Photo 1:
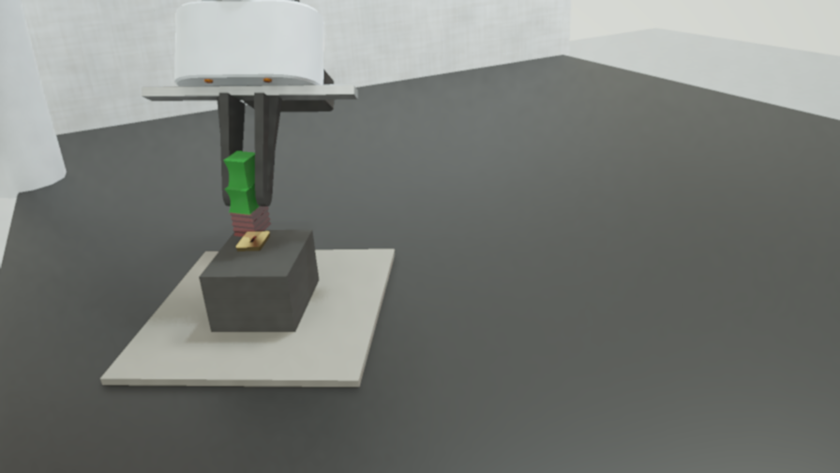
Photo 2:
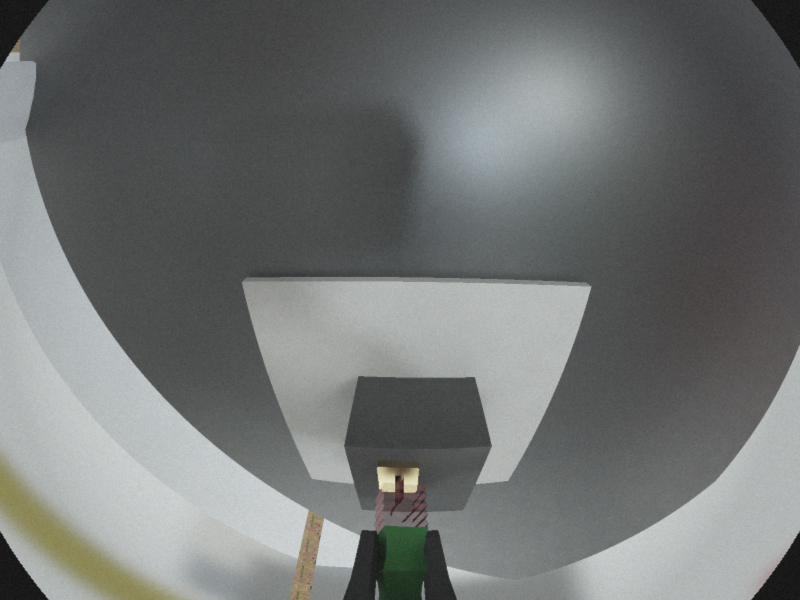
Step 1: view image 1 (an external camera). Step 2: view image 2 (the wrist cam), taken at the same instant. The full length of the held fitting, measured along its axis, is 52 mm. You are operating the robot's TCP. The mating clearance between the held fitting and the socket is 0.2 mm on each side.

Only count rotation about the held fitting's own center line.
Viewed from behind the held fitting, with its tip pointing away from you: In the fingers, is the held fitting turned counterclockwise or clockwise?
clockwise
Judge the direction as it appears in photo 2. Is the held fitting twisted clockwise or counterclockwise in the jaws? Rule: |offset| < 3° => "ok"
clockwise
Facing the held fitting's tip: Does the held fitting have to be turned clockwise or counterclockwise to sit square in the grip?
clockwise
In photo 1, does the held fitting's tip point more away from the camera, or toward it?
away
